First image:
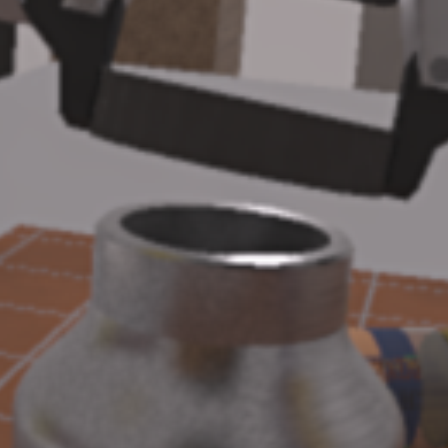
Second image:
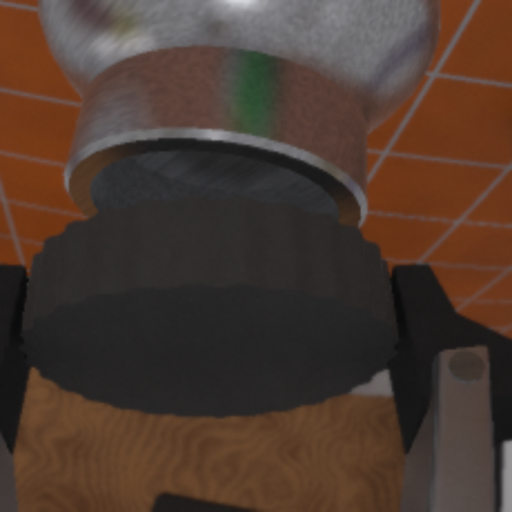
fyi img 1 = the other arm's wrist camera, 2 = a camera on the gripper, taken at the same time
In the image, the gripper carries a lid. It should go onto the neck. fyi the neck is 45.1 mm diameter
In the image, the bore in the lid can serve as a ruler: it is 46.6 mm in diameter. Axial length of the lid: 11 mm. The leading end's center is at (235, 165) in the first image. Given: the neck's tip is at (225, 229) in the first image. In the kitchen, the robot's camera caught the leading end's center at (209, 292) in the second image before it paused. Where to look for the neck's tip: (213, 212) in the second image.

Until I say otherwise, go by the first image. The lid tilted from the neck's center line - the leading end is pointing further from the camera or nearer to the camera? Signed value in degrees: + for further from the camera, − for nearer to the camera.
-8
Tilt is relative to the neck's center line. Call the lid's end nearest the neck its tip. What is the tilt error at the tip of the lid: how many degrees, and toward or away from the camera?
8° toward the camera
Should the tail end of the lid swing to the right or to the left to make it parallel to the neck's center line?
left
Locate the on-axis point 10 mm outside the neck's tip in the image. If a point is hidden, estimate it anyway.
(230, 173)
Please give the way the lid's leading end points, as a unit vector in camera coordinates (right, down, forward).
[-0.21, 0.98, -0.02]
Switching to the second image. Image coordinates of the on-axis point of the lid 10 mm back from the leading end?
(209, 356)
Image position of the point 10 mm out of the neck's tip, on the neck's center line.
(204, 275)
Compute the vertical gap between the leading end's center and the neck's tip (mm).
12
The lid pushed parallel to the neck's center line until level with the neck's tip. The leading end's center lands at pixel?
(218, 219)
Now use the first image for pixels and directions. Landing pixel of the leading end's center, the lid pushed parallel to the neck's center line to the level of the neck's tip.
(229, 232)
